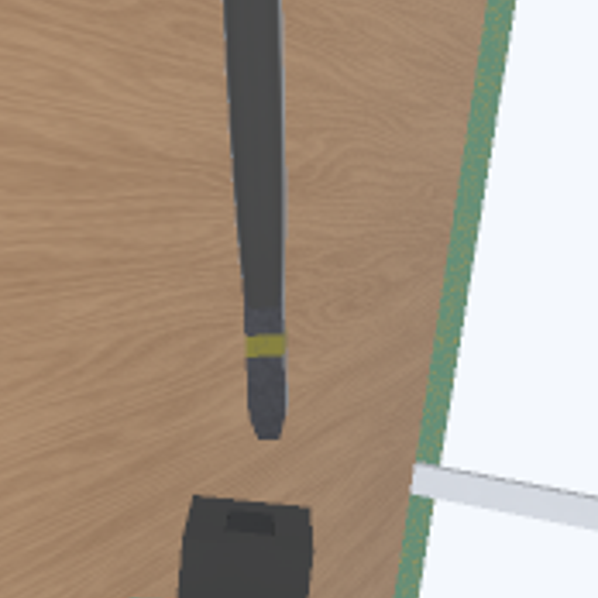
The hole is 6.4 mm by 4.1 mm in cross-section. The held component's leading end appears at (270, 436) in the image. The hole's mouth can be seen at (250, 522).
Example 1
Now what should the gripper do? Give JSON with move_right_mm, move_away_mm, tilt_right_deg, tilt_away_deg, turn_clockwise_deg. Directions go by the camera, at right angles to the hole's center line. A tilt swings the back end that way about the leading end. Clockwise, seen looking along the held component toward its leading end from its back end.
{"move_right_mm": -1.0, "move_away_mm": -5.5, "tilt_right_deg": 8, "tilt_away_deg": -1, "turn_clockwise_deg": -3}

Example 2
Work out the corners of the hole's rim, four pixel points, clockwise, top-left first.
(228, 509), (273, 514), (272, 535), (225, 530)

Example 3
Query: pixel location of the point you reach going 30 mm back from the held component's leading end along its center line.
(256, 84)

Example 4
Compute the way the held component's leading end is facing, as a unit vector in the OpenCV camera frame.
[0.04, 0.94, 0.33]

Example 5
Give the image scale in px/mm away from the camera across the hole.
3.3

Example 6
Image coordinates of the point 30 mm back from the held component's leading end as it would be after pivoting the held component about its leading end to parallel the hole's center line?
(307, 86)

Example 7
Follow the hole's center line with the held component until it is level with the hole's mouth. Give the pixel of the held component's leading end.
(262, 505)
